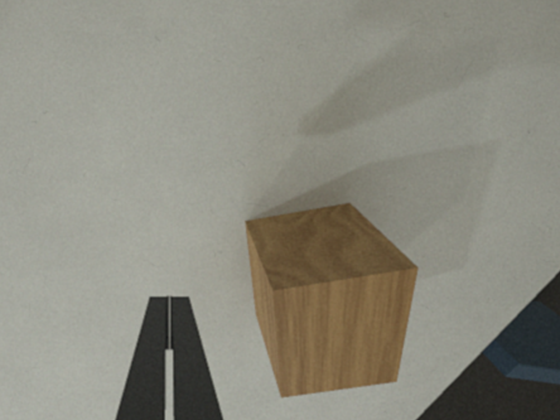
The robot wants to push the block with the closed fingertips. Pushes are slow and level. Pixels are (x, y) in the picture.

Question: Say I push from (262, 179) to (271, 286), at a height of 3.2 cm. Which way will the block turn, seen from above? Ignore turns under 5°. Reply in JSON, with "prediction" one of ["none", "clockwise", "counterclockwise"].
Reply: {"prediction": "counterclockwise"}

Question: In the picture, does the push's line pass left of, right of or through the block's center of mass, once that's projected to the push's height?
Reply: Left of it

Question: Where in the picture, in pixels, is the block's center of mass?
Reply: (316, 297)
